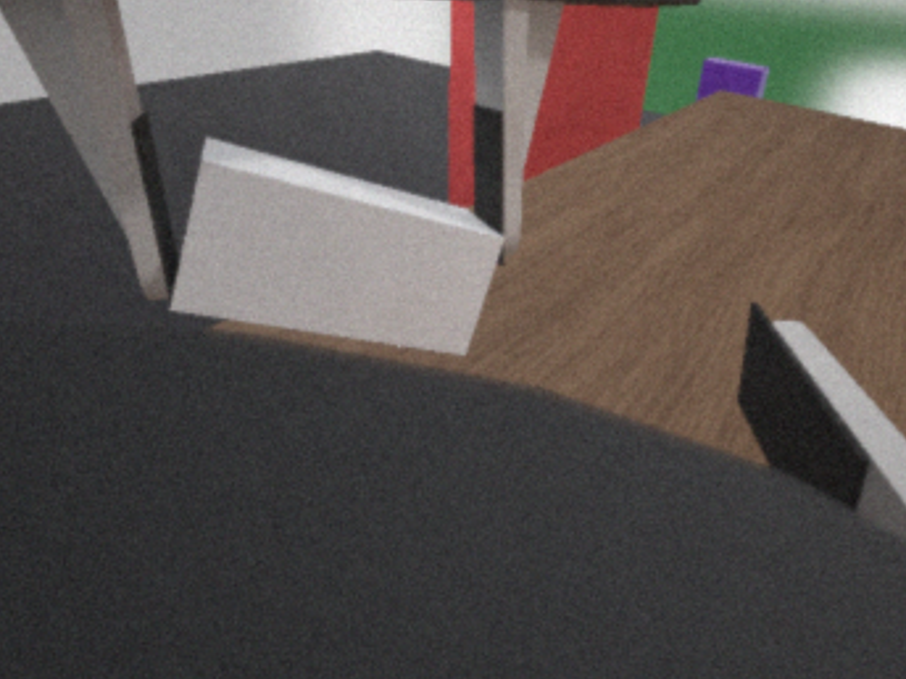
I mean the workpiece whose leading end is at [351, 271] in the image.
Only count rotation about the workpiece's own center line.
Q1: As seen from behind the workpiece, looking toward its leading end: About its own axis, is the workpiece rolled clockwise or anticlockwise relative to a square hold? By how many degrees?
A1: 19.9° anticlockwise
